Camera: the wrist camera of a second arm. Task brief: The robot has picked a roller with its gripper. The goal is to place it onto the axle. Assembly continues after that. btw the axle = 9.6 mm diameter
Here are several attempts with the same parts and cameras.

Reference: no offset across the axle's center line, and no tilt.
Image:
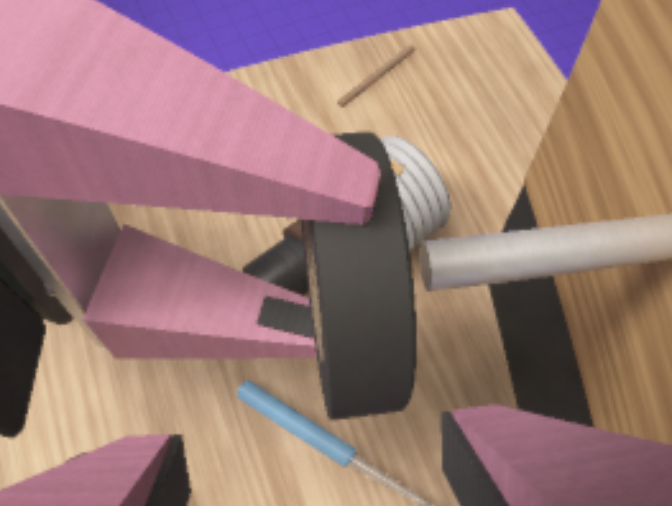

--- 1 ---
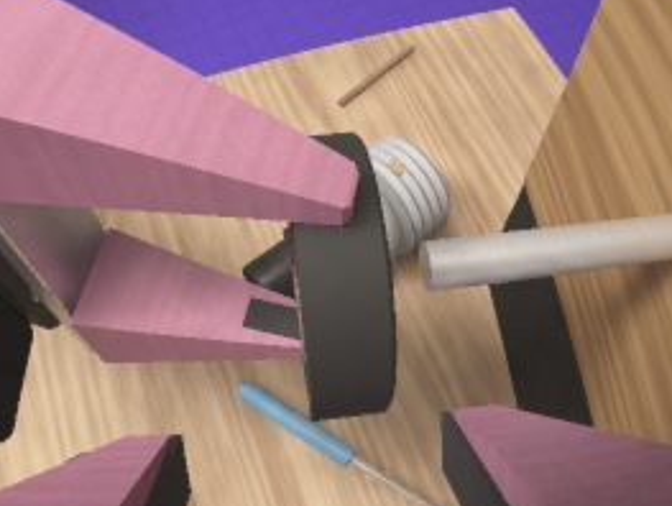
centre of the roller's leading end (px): (369, 272)
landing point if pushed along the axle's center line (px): (425, 265)
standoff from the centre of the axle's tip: 1.07 cm

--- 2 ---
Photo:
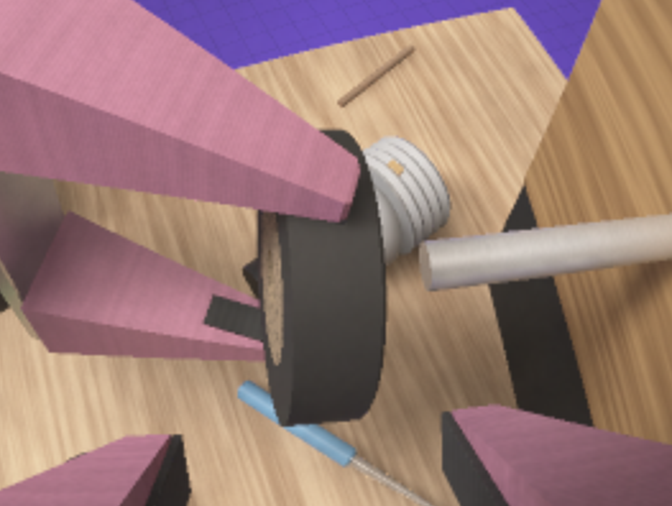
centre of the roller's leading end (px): (346, 274)
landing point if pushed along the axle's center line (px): (428, 265)
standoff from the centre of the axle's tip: 1.53 cm

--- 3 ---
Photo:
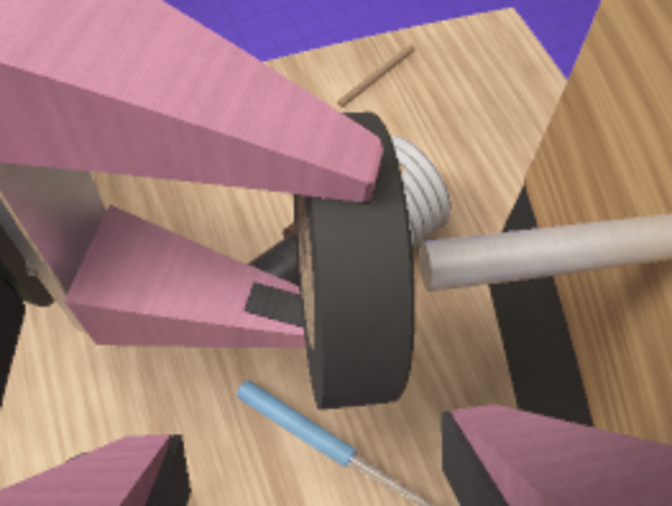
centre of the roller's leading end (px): (381, 257)
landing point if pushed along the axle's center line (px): (428, 252)
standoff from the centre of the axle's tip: 0.88 cm

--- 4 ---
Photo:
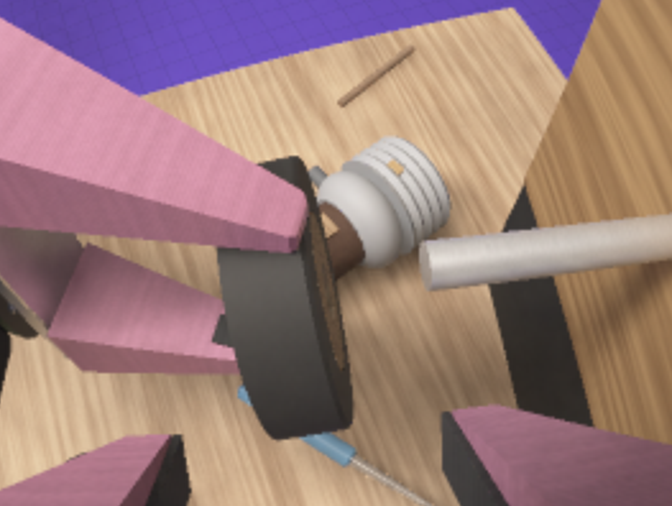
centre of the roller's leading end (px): (327, 291)
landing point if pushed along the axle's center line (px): (424, 279)
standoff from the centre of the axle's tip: 1.87 cm

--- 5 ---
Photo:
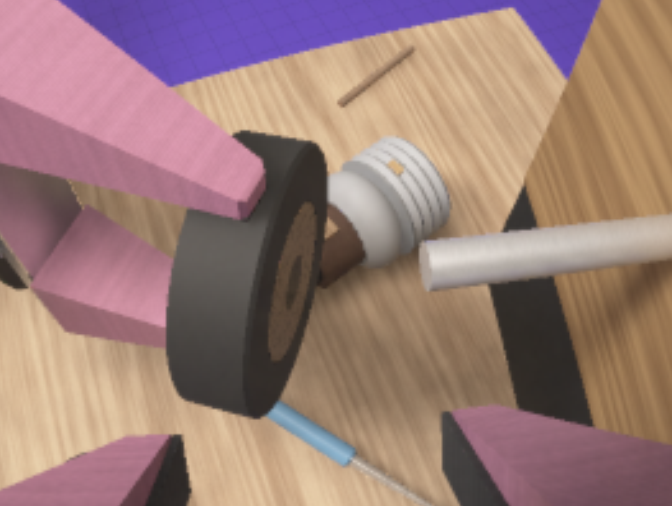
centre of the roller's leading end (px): (294, 282)
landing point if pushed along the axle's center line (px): (425, 267)
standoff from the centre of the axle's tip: 2.49 cm

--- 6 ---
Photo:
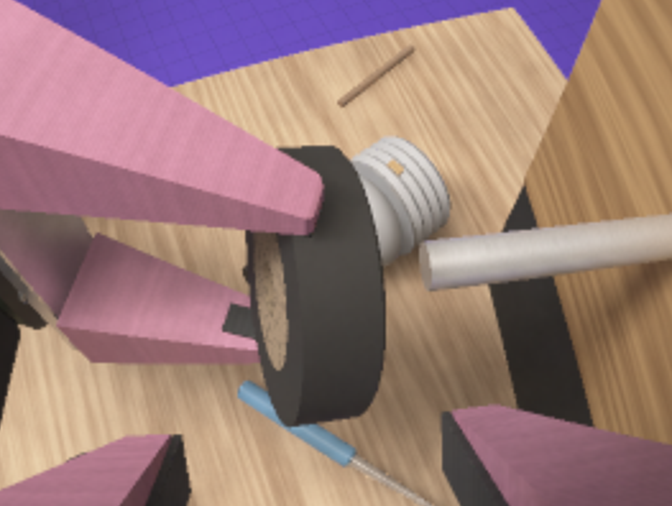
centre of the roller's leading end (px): (339, 281)
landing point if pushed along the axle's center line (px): (420, 272)
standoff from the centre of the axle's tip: 1.61 cm

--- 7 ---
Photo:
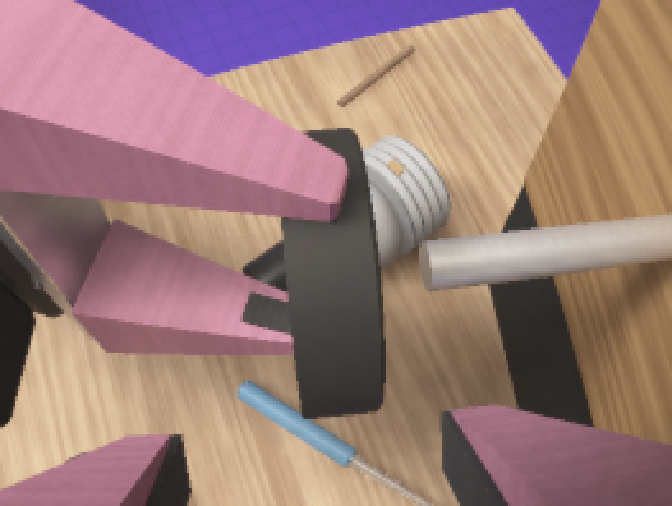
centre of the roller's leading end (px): (364, 269)
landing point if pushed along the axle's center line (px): (426, 262)
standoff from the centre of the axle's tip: 1.17 cm
